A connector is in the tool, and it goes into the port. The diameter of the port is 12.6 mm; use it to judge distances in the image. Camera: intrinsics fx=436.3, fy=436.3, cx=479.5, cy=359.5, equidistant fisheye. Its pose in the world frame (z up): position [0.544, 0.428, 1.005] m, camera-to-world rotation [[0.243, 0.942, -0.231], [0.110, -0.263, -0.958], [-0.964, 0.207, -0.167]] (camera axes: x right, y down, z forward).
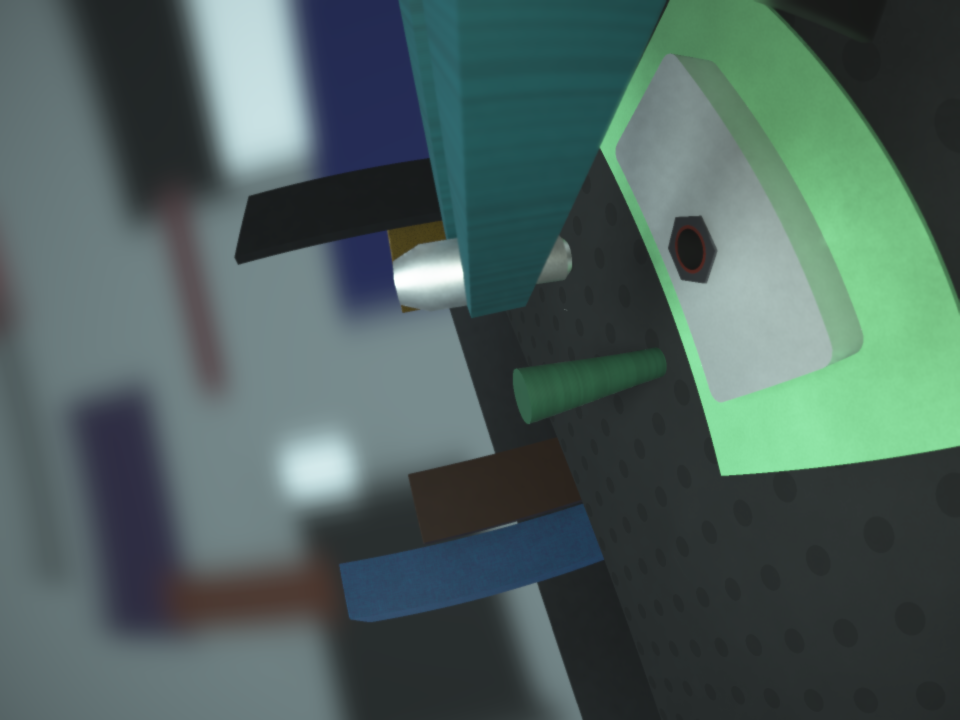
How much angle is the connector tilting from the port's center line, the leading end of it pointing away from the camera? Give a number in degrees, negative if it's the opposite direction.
-5

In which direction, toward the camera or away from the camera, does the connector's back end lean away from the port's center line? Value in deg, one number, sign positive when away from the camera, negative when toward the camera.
5

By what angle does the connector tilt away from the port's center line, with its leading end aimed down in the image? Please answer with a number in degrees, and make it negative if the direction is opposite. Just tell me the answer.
1

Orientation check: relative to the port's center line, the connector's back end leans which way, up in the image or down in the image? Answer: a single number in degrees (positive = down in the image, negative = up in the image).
-1

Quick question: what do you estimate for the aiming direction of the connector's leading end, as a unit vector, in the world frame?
[0.06, 0.08, -1.00]

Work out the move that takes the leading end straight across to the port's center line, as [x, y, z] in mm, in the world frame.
[1.9, -1.8, 0.0]

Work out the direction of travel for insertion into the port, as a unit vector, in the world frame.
[0.00, 0.00, -1.00]

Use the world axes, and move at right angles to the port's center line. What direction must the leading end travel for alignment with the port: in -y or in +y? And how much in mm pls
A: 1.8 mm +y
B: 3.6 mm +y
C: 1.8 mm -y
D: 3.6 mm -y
C

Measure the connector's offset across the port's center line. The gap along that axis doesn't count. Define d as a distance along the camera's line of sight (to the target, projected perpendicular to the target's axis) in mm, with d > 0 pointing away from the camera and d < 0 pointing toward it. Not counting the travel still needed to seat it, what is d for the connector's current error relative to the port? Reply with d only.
-0.8
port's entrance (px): x=689, y=249
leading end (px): x=566, y=256
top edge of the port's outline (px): x=686, y=228
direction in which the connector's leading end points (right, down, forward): [0.98, -0.17, 0.08]
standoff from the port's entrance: 41.7 mm
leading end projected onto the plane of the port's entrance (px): x=690, y=241
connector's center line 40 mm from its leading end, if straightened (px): x=412, y=282
